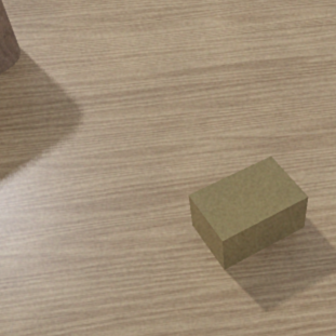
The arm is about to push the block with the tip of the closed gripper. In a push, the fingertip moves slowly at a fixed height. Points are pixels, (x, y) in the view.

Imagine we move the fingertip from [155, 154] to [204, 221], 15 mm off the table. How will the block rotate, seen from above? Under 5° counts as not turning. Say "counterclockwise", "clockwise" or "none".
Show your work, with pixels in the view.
In the view, it goes mostly down.
The center of mass is at [248, 211]. Projected to the push's height, it's at [248, 204].
The push's line passes left of the center of mass.
Pushing down, left of the center of mass, turns it counterclockwise.
Answer: counterclockwise
